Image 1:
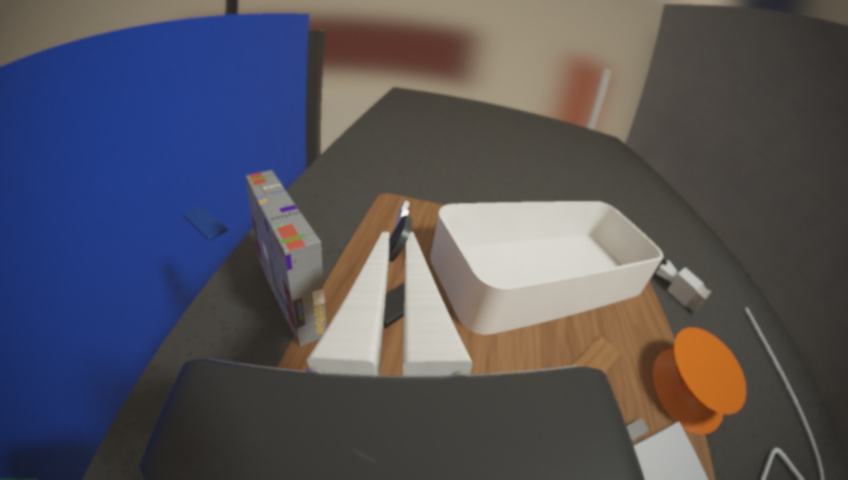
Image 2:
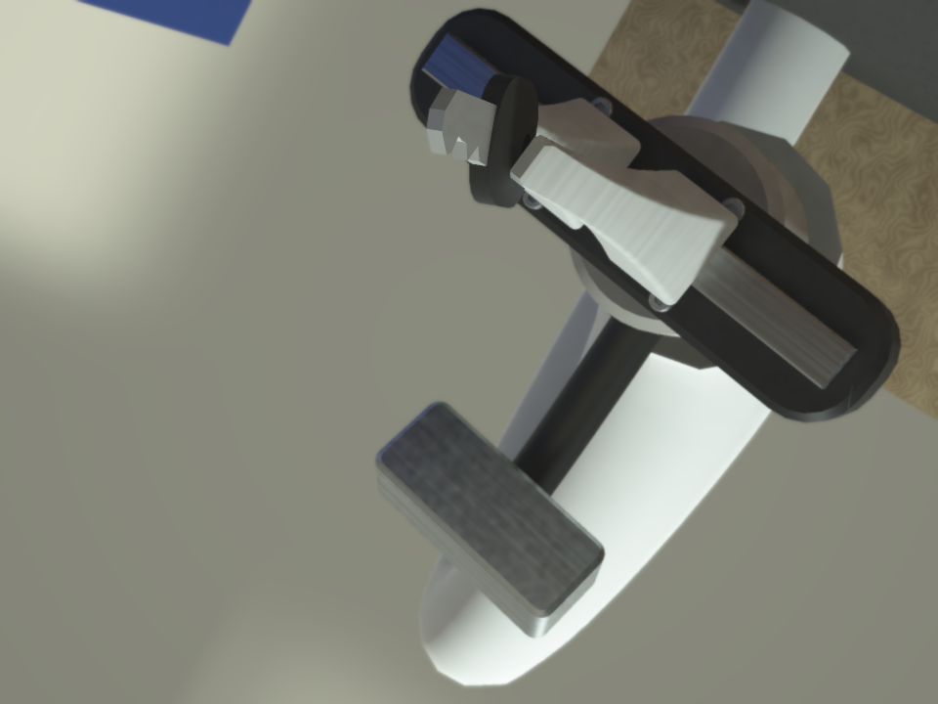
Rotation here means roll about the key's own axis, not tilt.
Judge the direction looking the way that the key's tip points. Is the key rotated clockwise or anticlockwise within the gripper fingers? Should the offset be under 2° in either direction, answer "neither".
clockwise
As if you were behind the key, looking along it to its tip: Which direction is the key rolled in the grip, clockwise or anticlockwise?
clockwise
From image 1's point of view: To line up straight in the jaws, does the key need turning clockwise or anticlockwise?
anticlockwise
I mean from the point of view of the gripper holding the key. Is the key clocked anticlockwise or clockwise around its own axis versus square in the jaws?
clockwise
